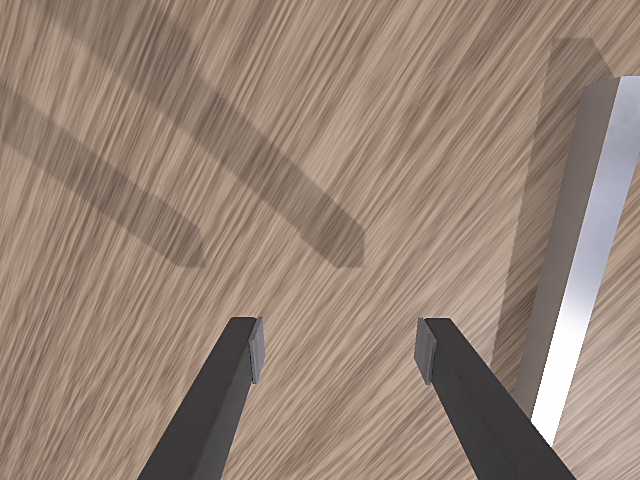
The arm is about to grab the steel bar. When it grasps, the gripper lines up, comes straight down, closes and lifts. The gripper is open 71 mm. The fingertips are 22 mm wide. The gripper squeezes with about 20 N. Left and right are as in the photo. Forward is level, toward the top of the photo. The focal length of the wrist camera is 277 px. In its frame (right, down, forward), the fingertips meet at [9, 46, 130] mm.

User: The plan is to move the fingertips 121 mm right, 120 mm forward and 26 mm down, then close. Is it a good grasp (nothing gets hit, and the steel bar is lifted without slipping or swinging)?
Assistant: No.

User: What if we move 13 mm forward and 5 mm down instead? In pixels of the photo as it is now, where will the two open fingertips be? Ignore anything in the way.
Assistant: [264, 306] and [415, 307]
